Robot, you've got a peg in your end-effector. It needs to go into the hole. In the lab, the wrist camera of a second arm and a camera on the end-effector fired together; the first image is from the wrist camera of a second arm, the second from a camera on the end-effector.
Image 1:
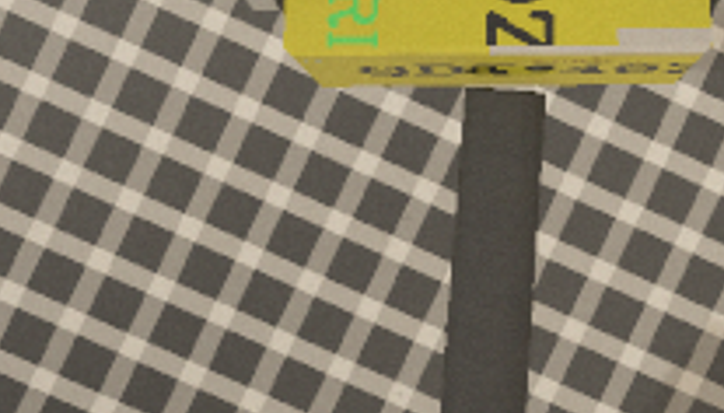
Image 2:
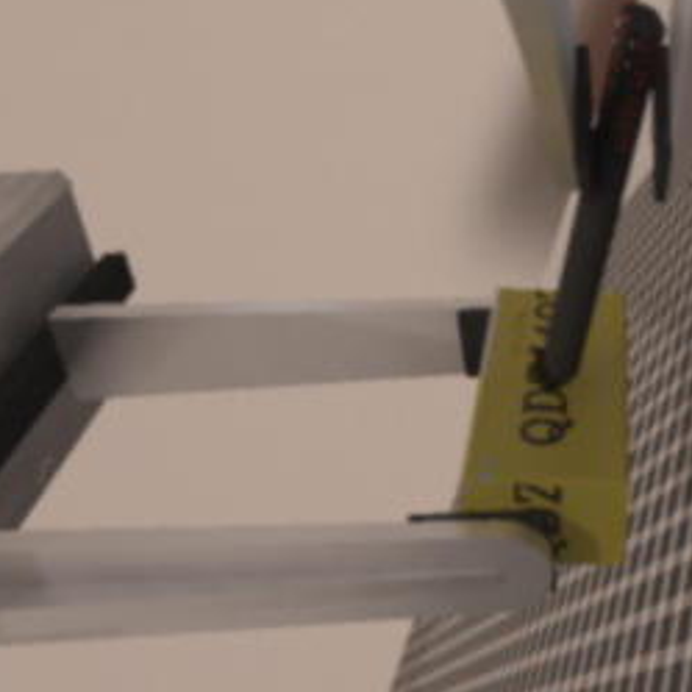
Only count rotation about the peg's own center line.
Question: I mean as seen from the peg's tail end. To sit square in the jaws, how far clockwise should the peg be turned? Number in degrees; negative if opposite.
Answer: +11
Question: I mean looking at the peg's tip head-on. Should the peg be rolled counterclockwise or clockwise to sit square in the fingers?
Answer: counterclockwise
